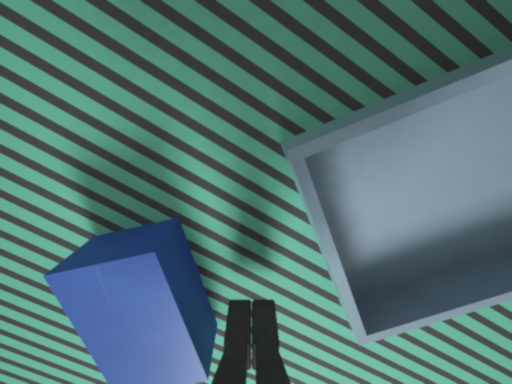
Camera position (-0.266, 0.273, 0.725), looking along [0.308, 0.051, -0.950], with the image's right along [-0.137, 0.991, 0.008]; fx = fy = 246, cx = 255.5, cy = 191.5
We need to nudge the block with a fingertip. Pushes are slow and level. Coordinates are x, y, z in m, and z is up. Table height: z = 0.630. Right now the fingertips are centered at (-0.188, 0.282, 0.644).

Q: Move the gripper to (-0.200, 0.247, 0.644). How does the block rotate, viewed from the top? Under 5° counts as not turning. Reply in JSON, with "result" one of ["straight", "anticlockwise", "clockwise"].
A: {"result": "anticlockwise"}

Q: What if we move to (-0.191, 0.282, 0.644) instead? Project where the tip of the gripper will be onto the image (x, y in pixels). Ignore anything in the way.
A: (252, 306)
